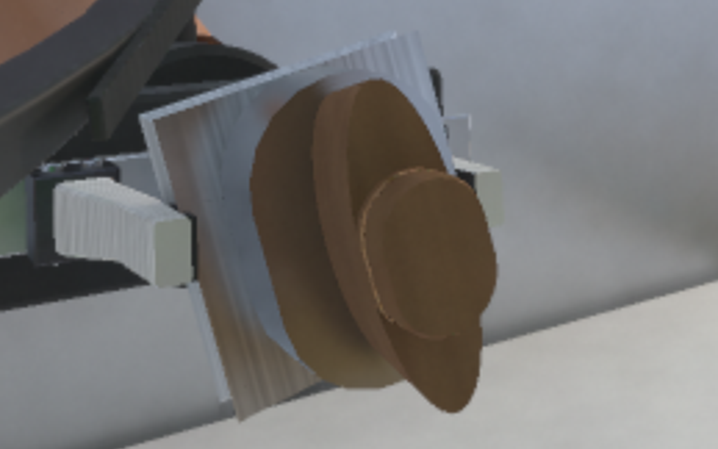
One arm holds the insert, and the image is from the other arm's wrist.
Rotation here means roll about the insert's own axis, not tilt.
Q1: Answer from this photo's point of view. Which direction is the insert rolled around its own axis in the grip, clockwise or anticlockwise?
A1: anticlockwise

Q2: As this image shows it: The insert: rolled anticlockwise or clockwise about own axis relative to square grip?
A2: anticlockwise

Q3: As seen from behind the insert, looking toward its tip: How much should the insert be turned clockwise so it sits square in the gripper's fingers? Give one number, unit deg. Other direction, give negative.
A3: -13.5

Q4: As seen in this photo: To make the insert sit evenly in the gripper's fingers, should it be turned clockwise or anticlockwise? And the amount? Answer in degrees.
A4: clockwise, 13.5 degrees
